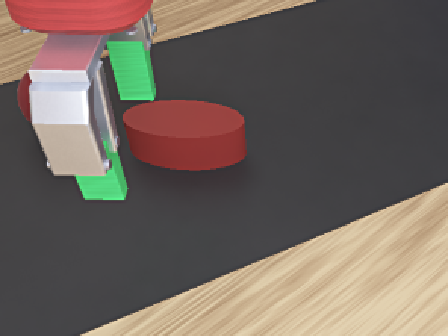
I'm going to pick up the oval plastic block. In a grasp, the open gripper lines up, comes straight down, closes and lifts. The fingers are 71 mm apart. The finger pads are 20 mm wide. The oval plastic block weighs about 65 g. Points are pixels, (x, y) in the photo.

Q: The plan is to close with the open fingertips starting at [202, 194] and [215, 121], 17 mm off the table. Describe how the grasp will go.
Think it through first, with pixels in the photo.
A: Way in: a finger hits the oval plastic block at [227, 107].
Answer: A finger hits the oval plastic block on the way in.
